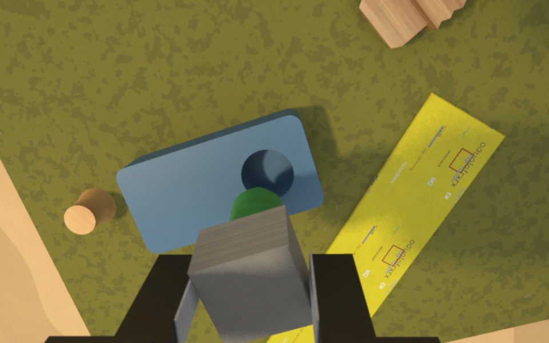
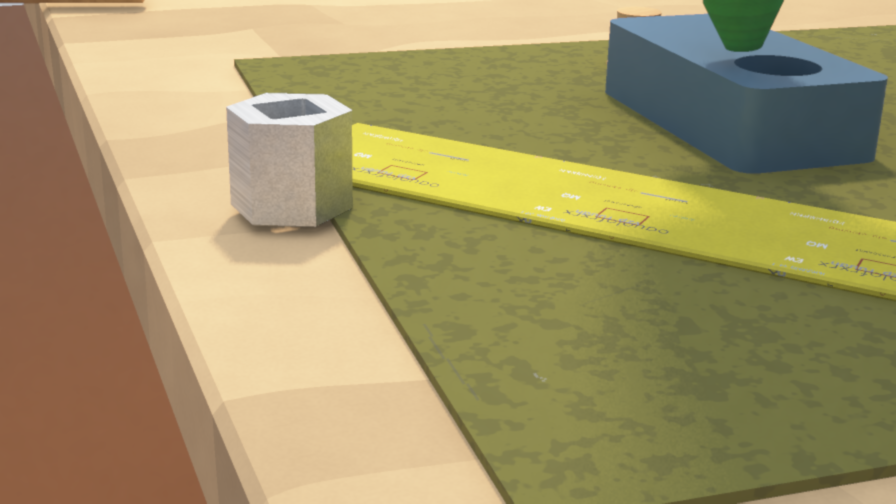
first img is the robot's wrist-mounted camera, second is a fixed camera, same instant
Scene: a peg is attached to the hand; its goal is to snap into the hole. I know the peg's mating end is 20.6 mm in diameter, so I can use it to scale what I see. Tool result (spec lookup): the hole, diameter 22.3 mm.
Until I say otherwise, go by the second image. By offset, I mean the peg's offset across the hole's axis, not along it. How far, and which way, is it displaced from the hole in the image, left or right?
9.2 mm left
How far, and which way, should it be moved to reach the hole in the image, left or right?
9.2 mm right
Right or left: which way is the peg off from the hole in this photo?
It's off to the left.
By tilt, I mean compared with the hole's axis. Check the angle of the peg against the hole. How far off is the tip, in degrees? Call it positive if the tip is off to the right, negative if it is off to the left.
+6°
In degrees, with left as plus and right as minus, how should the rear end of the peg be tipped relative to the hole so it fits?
-6°
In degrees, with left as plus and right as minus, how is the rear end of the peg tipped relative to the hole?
+6°
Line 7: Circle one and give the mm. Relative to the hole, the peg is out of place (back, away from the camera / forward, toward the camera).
Back, away from the camera, 1.4 mm
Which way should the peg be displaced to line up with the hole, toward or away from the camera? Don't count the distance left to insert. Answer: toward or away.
toward
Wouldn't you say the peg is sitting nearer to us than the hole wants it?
No
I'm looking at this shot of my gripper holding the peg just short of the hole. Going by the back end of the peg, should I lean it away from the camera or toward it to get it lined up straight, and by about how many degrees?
Away from the camera, 5°
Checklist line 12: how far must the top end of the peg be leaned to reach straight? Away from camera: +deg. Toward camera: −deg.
5°
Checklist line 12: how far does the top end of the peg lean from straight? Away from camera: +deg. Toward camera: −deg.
-5°
